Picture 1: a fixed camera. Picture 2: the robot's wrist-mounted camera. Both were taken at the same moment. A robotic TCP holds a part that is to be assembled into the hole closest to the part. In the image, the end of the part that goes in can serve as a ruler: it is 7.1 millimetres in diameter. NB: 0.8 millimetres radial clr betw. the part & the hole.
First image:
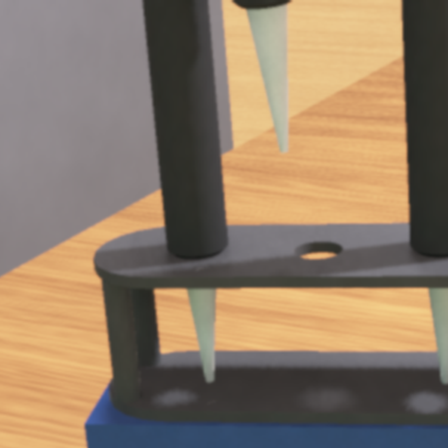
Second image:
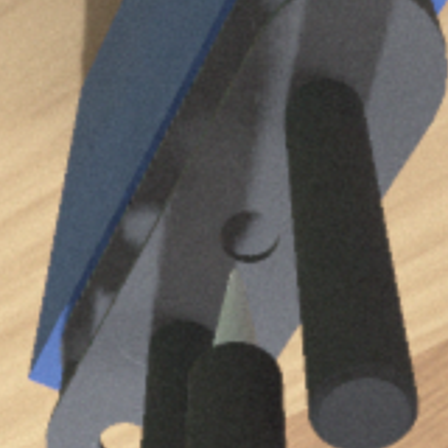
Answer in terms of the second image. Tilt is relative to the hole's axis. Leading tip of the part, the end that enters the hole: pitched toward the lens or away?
Away
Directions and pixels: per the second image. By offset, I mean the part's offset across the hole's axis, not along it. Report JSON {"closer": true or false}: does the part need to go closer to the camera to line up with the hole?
{"closer": false}
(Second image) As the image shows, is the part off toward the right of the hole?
No
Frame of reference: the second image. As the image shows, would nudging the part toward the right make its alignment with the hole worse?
No
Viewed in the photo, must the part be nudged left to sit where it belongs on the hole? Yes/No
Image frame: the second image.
No
